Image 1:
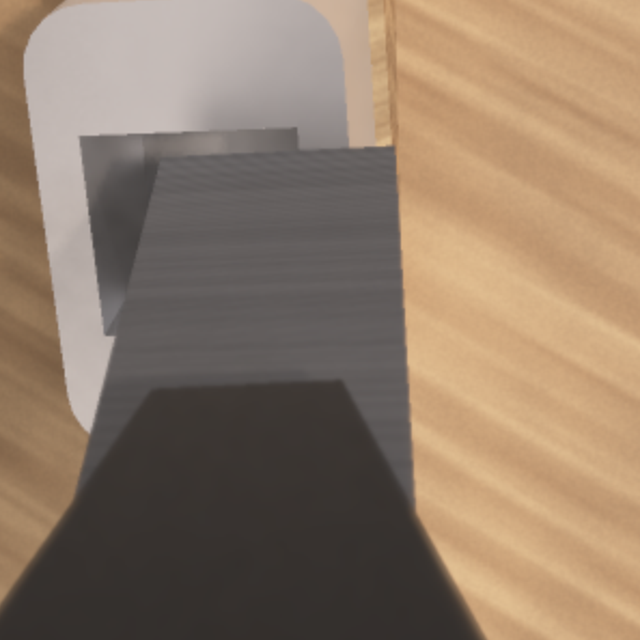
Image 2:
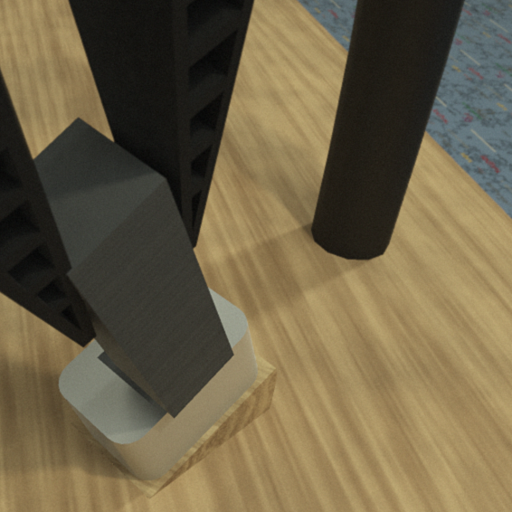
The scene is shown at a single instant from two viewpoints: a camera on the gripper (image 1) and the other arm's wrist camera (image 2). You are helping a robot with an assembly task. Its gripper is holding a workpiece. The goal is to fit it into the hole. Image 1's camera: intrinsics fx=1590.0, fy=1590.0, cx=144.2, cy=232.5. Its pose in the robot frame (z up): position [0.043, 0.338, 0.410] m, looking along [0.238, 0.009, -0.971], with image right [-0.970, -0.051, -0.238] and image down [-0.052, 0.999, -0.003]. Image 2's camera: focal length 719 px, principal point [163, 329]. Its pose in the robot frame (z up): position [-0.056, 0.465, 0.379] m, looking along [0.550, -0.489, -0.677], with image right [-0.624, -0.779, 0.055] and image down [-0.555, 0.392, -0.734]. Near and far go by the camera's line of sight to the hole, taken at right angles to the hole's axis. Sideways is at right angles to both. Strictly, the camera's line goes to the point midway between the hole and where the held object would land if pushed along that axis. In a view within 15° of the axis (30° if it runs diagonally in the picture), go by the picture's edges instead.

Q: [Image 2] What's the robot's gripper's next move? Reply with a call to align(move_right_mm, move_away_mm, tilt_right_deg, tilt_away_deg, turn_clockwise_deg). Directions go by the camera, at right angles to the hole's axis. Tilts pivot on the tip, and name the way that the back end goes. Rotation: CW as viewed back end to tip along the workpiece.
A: align(-5.9, 12.4, 4, 7, -1)

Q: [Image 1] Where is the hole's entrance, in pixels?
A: [196, 235]

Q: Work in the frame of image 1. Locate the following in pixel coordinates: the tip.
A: [284, 254]

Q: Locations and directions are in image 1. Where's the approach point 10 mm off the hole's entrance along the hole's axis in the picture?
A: [183, 262]

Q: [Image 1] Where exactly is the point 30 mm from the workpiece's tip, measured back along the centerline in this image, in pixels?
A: [275, 374]

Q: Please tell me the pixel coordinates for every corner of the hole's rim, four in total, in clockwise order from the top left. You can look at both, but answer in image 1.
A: [78, 136], [297, 127], [313, 334], [104, 336]

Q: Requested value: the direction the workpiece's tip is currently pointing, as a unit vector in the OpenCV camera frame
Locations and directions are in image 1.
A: [0.12, -0.46, 0.88]

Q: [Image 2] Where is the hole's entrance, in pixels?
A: [152, 352]

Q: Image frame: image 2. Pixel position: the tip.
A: [173, 360]

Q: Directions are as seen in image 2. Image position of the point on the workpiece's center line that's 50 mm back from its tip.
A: [136, 298]

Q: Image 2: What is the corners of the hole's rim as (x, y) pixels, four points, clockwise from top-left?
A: [97, 357], [154, 303], [210, 346], [151, 404]

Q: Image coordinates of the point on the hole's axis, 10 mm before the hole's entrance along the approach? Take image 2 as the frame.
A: [146, 338]

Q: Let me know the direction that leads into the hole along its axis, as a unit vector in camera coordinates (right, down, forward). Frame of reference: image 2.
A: [0.21, 0.53, 0.82]

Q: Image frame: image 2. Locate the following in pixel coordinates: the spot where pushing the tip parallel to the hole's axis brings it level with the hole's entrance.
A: [178, 371]

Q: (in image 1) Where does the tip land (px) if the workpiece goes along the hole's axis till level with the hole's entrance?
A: [292, 231]
